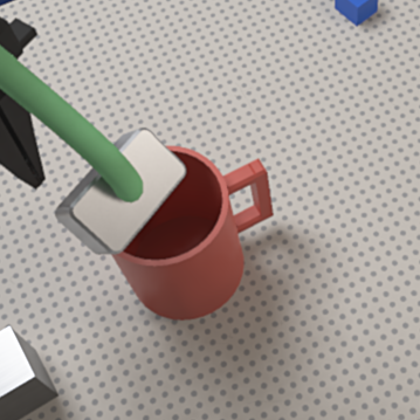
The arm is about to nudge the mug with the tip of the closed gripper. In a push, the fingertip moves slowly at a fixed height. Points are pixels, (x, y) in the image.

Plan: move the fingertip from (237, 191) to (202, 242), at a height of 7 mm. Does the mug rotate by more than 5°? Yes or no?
No
